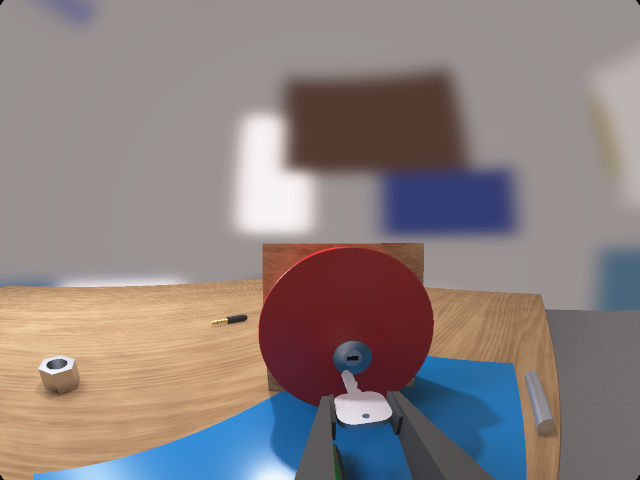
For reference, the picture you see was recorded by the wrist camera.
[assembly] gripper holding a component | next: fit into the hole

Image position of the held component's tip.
[346, 371]

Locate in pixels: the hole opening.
[352, 358]

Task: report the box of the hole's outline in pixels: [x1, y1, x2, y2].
[346, 355, 358, 360]

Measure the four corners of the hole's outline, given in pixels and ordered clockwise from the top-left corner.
[347, 356], [358, 355], [358, 360], [346, 360]

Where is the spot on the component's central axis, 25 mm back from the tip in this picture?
[354, 391]

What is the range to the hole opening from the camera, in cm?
18.0 cm

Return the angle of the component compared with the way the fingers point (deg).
5.5

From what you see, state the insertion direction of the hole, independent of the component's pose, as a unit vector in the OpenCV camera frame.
[0.00, 0.02, 1.00]

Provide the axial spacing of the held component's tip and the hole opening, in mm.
9.9

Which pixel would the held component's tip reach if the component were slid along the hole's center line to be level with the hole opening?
[344, 365]

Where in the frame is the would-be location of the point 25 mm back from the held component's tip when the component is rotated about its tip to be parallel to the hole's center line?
[350, 391]

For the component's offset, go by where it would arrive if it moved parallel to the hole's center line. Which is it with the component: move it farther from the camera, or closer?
Move it closer to the camera, 4.0 mm.

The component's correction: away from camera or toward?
Toward the camera.

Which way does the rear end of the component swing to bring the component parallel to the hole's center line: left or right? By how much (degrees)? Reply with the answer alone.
5.1° left

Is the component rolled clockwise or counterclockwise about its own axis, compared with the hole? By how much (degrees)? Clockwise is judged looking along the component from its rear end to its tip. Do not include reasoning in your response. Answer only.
0.0°

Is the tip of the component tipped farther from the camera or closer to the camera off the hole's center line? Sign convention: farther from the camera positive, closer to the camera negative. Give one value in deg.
-1.3

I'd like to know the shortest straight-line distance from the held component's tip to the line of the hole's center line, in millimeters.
7.6

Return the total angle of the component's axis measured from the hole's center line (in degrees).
5.3
